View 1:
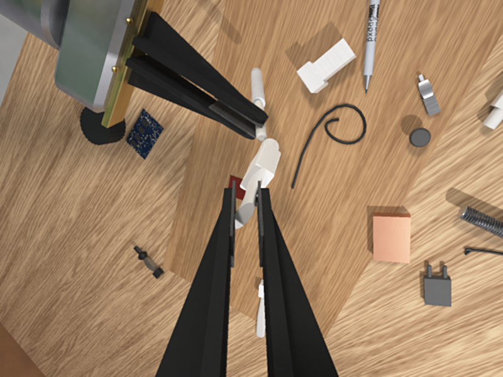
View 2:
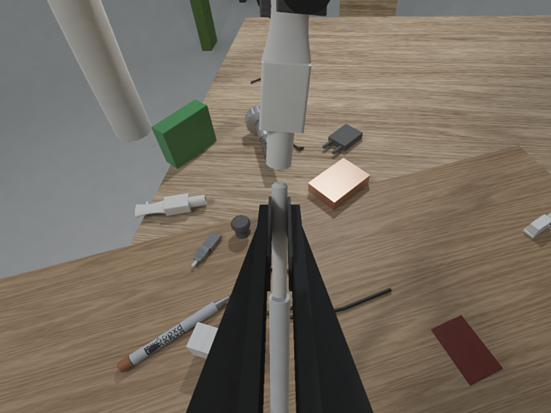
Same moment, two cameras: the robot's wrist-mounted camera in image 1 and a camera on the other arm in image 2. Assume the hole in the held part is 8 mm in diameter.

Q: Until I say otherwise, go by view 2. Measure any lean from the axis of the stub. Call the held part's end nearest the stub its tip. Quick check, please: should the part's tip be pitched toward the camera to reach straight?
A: Yes
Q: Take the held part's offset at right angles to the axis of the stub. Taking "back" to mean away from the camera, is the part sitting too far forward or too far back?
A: too far back
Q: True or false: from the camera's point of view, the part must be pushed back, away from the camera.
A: False
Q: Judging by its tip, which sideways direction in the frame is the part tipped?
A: Left
